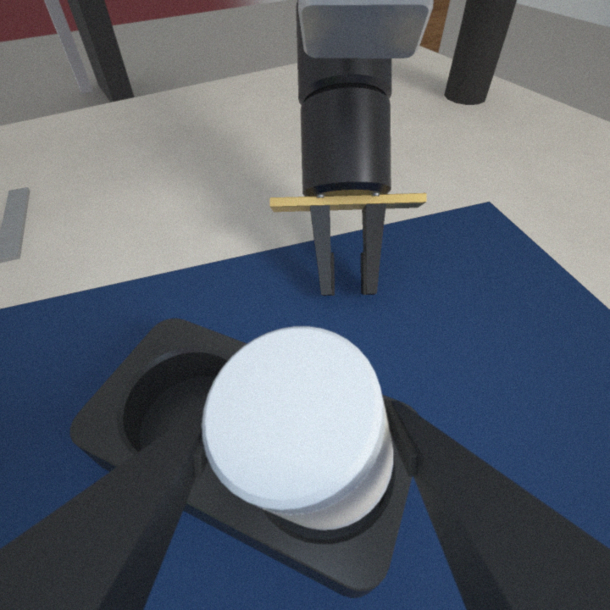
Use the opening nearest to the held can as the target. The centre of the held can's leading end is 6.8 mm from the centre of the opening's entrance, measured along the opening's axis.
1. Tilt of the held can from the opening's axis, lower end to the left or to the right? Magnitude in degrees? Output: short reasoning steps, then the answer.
Lower end at (324, 453)
50 mm back along its center line: (293, 412)
If it were straight, that would be at (330, 393)
The difference has a component of 35.4 px to the left
At about 3.21 px/mm, that's 35.4 / 3.21 = 11.0 mm
Its top leans asin(11.0 / 50) = 13° that way, so its lower end points to the right
Final answer: 13° right
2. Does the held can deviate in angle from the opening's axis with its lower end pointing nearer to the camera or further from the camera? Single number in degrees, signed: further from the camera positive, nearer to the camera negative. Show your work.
Lower end at (324, 453)
50 mm back along its center line: (293, 412)
If it were straight, that would be at (330, 393)
The difference has a component of 19.9 px nearer to the camera
At about 2.95 px/mm, that's 19.9 / 2.95 = 6.7 mm
Its top leans asin(6.7 / 50) = 8° that way, so its lower end points further from the camera
Final answer: 8
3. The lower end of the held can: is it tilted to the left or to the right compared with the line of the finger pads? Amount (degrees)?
14° right
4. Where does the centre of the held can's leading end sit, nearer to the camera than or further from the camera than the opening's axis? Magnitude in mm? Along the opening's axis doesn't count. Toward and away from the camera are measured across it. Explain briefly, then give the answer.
Lower end at (324, 453), opening at (322, 460)
Gap along the axis ≈ 6.8 mm
Pushed straight in, it lands at (324, 459)
Its miss has a component of 2.0 px further from the camera
Scale that way ≈ 2.39 px/mm
Offset = 2.0 / 2.39 = 0.8 mm
Final answer: 0.8 mm further
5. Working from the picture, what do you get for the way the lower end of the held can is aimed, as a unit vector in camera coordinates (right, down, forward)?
[0.24, 0.55, 0.80]
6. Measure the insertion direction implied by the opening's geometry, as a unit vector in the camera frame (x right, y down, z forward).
[0.00, 0.66, 0.75]
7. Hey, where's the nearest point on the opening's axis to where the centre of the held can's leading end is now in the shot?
(322, 455)
